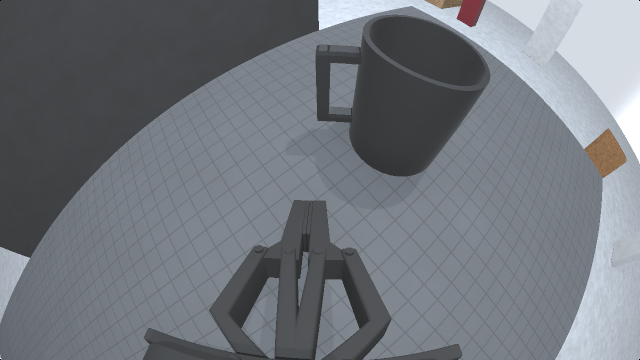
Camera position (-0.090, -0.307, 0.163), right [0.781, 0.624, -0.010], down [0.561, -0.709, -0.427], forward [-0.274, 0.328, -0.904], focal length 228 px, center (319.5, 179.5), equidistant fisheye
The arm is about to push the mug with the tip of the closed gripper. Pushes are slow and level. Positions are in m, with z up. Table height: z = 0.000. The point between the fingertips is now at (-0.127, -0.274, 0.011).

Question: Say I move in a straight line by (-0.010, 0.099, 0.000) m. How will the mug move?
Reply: It slides, and turns clockwise by about 25° (seen from above).
